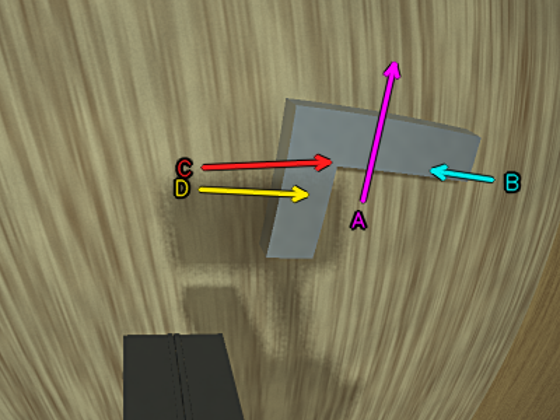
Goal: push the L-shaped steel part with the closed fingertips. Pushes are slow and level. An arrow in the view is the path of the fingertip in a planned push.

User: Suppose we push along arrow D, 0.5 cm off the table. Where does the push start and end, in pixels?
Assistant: From (200, 189) to (305, 194)

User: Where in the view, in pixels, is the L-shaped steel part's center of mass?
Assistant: (362, 161)

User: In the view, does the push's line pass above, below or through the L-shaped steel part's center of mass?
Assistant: Below it

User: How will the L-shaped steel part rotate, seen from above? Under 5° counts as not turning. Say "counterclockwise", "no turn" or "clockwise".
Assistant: counterclockwise
